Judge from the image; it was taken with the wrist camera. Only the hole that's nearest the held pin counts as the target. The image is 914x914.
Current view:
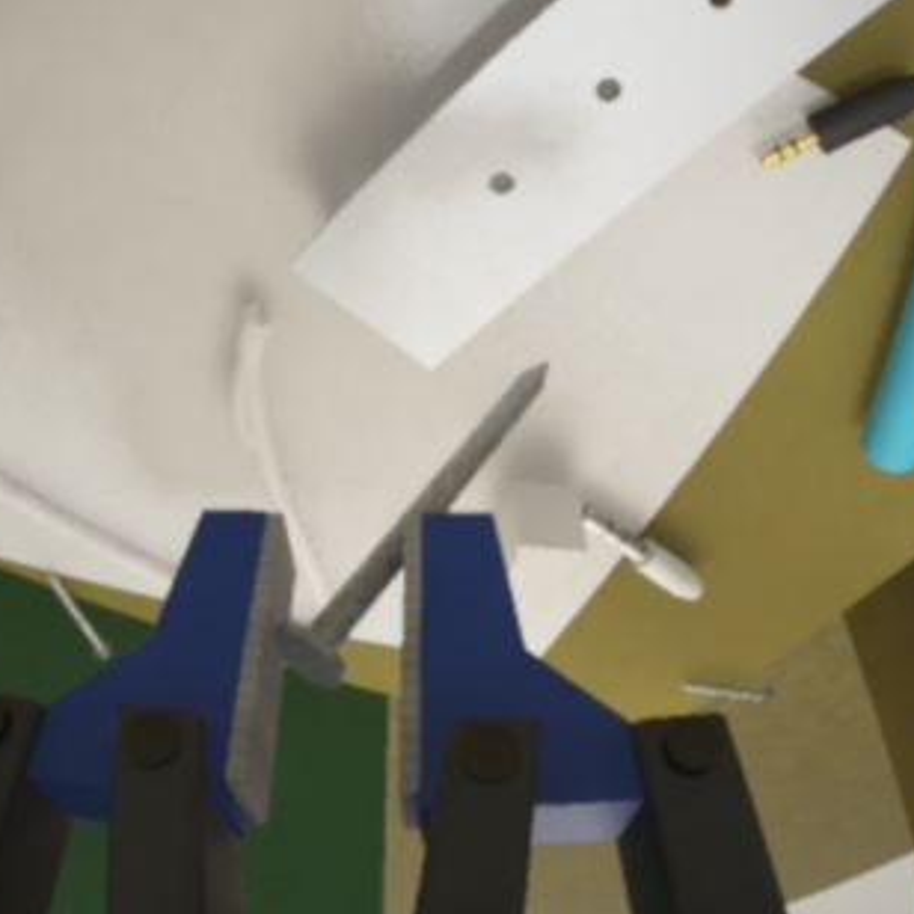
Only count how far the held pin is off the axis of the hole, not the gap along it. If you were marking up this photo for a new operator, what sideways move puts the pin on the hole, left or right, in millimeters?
Left, 2 mm

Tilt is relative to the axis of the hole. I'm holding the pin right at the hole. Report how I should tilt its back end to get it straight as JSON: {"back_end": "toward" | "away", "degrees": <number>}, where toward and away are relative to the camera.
{"back_end": "away", "degrees": 9}

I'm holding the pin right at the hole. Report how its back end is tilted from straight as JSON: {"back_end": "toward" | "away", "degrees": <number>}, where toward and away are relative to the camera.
{"back_end": "toward", "degrees": 9}

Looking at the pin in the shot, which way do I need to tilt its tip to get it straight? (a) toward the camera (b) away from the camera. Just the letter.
a

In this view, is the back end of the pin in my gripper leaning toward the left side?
Yes

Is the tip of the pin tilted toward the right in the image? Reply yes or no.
yes

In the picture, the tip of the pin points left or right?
right
